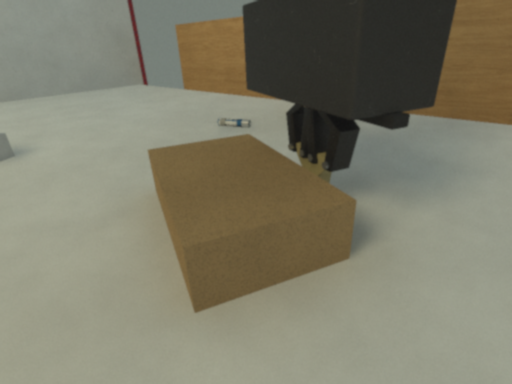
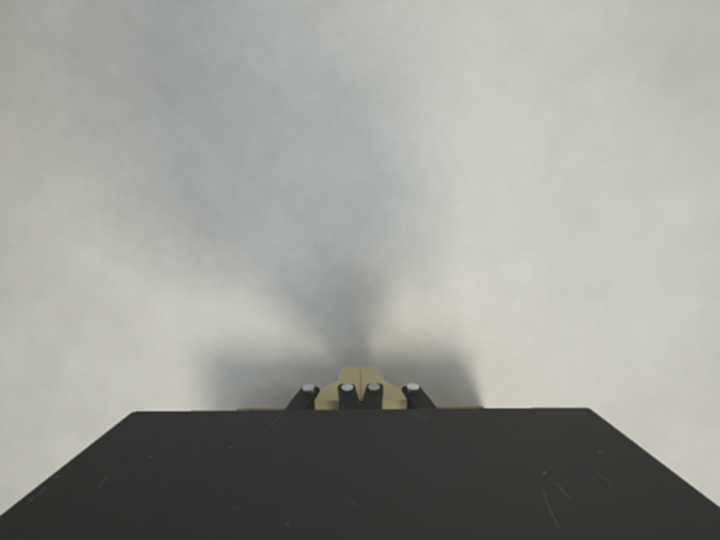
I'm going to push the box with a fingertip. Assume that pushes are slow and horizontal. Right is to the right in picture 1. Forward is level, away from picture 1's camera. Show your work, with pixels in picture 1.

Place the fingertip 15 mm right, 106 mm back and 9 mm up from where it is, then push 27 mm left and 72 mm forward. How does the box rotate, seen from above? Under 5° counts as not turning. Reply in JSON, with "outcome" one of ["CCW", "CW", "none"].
Center of mass: (230, 194)
Path: (413, 288) to (304, 196)
Looking along the push, its line passes 36 mm right of the center of mass.
Pushing on the right turns it counterclockwise.
Answer: {"outcome": "CCW"}
